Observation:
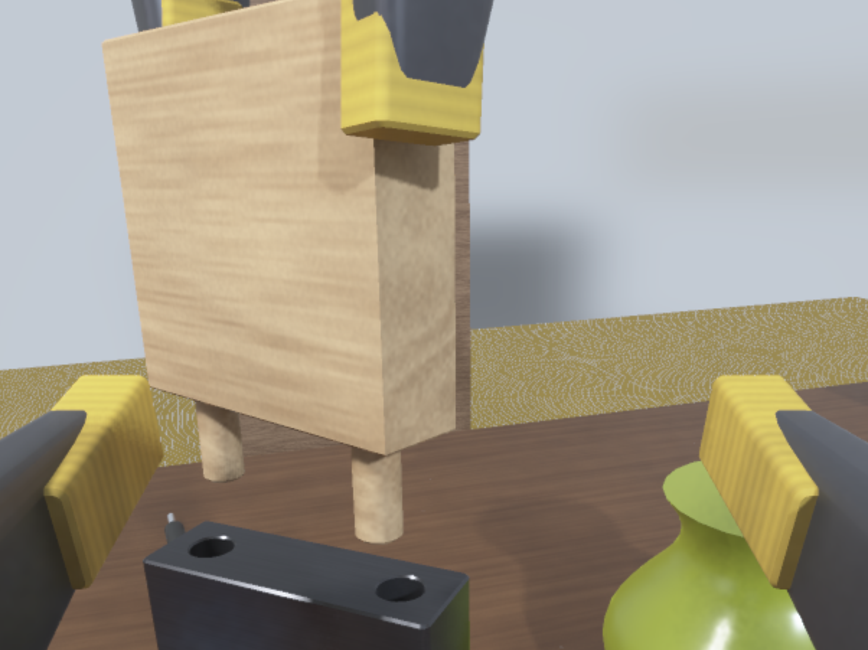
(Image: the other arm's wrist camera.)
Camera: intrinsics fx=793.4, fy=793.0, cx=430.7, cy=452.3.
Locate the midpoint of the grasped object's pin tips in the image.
(295, 503)
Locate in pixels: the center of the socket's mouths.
(300, 566)
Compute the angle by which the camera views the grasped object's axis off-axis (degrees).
67
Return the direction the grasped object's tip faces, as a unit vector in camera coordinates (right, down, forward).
[0.02, 0.94, 0.34]
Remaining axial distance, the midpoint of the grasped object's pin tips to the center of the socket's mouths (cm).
1.19 cm
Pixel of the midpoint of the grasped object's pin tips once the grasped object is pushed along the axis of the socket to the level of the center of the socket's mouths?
(301, 575)
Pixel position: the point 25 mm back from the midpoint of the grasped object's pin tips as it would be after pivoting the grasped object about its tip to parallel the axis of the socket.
(279, 334)
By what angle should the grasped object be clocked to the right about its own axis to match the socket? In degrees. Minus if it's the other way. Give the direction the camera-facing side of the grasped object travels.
+16
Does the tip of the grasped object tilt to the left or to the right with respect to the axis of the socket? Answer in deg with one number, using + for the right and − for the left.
-1
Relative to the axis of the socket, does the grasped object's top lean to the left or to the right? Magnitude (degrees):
1 degree right
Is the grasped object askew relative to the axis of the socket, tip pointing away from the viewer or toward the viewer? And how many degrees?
1 degree toward
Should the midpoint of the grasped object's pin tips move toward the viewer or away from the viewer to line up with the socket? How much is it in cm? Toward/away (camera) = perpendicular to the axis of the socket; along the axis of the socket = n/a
0.30 cm away
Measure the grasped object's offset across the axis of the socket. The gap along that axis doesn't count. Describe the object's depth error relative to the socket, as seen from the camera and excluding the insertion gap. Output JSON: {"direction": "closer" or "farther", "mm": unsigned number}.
{"direction": "closer", "mm": 3.0}
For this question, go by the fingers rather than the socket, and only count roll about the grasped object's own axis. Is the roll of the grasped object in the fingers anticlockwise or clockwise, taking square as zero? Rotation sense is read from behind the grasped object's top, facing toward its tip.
anticlockwise
